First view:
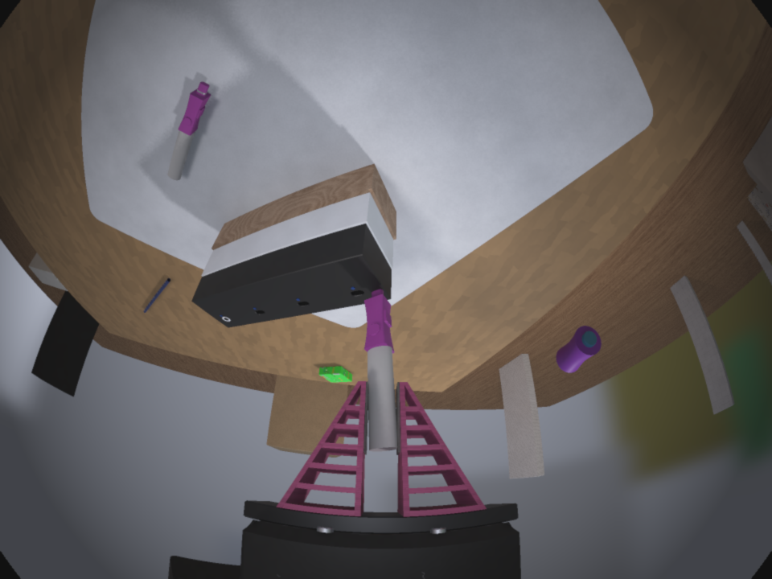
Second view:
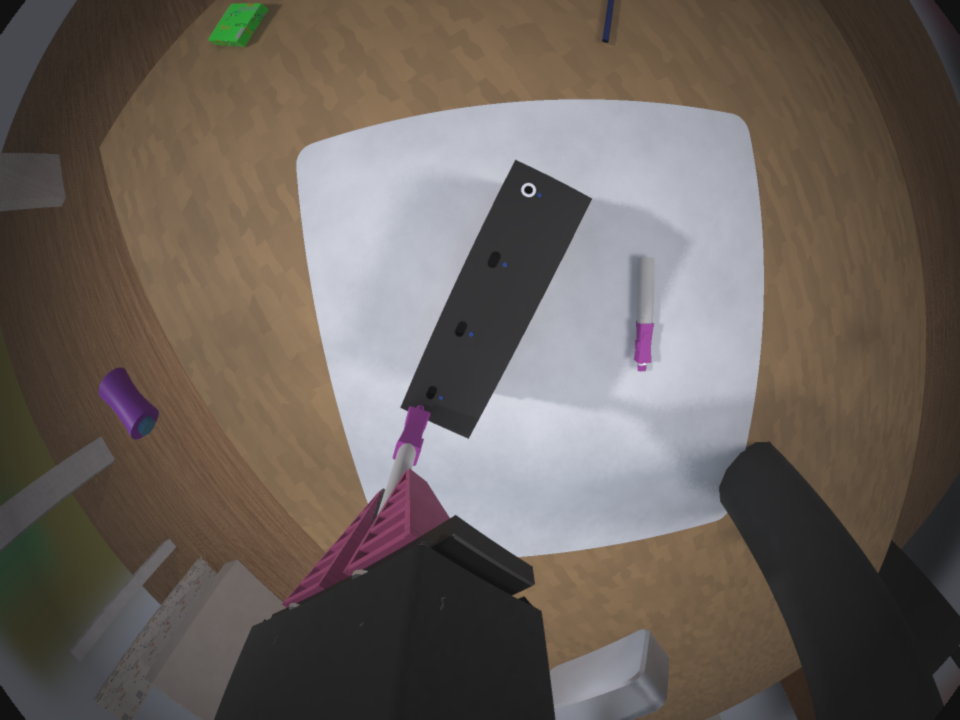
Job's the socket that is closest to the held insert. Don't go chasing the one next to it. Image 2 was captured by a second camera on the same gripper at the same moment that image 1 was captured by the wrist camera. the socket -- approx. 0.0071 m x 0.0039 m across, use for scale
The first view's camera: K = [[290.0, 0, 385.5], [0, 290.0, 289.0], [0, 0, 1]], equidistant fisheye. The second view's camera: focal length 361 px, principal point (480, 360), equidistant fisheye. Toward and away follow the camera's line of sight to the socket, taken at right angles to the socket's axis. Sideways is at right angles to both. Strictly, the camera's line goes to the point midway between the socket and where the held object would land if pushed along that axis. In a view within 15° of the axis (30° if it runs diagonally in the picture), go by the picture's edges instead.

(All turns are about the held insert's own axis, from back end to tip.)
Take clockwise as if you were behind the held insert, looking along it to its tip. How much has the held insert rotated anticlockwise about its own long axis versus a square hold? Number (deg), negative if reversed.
28

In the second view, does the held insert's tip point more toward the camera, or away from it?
Away
